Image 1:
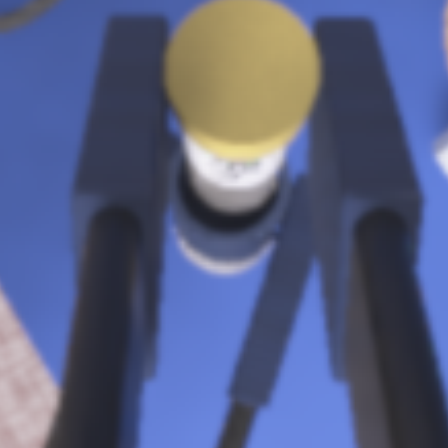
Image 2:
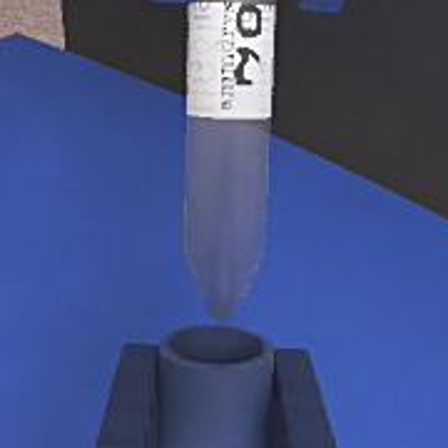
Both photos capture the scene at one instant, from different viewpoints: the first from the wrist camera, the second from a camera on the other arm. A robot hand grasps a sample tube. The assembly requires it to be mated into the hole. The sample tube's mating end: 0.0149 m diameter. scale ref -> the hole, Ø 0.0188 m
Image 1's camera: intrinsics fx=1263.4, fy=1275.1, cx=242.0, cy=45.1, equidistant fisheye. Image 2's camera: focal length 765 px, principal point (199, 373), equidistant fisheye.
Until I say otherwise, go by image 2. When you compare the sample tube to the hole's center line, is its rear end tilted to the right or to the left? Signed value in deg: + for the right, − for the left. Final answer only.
0
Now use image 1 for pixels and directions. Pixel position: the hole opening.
(229, 182)
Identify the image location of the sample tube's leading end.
(233, 179)
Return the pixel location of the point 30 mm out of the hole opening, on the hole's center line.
(231, 152)
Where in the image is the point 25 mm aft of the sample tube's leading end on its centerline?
(235, 153)
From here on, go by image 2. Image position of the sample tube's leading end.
(221, 320)
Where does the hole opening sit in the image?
(216, 344)
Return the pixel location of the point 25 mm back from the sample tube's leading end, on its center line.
(226, 191)
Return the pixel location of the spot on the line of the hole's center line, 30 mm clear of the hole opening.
(222, 191)
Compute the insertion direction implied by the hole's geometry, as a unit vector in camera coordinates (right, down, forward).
[-0.03, 0.91, 0.42]
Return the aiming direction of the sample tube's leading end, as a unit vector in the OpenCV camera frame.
[-0.02, 0.91, 0.42]
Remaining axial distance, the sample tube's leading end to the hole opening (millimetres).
5.1 mm
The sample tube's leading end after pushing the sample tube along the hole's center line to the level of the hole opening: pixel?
(220, 344)
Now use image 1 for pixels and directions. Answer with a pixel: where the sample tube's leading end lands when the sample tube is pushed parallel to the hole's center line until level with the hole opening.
(233, 183)
